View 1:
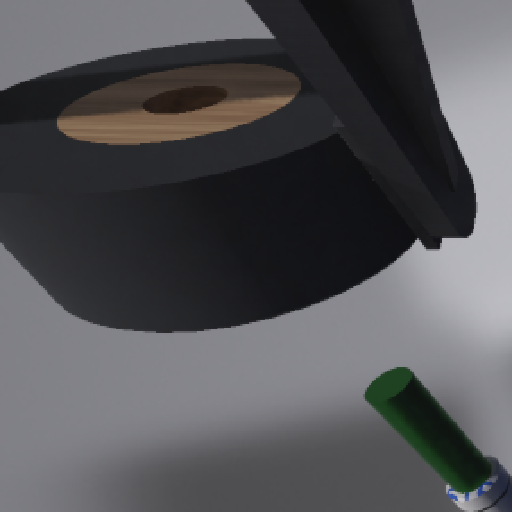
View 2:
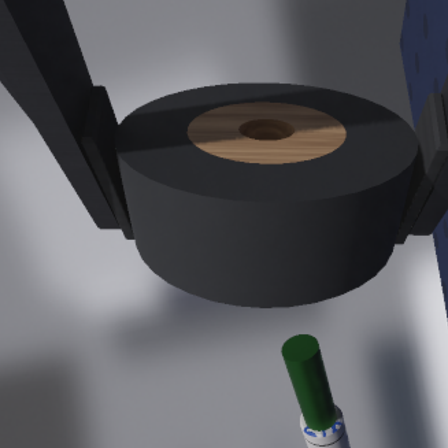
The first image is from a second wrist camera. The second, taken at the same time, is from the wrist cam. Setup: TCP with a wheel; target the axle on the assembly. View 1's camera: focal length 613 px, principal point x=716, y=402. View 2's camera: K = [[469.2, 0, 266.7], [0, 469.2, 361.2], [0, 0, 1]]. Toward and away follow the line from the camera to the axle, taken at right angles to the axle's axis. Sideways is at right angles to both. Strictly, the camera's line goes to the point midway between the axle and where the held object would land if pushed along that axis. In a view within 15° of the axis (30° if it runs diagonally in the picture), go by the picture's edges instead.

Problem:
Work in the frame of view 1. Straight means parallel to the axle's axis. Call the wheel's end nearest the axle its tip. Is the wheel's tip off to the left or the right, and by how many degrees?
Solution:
The left, 11°
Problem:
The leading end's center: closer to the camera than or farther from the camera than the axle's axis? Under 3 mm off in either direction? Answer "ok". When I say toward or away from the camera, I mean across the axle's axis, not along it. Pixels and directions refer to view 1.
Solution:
ok
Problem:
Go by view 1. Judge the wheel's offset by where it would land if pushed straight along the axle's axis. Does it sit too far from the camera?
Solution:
Yes.
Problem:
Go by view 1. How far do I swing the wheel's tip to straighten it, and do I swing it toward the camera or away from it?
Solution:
11°, toward the camera
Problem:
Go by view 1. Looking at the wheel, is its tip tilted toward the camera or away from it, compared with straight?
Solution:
away
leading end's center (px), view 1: x=261, y=229
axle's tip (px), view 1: x=388, y=384
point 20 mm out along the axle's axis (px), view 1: x=300, y=288
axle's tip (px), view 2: x=299, y=347
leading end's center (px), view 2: x=265, y=229
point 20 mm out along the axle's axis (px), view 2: x=277, y=273
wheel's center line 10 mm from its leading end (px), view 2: x=266, y=174
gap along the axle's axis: 28 mm
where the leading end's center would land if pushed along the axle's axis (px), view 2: x=298, y=340
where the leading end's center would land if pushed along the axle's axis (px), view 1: x=391, y=375
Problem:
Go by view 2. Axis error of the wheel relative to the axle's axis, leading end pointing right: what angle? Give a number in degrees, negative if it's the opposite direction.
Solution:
-16
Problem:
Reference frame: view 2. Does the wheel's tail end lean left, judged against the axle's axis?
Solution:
no
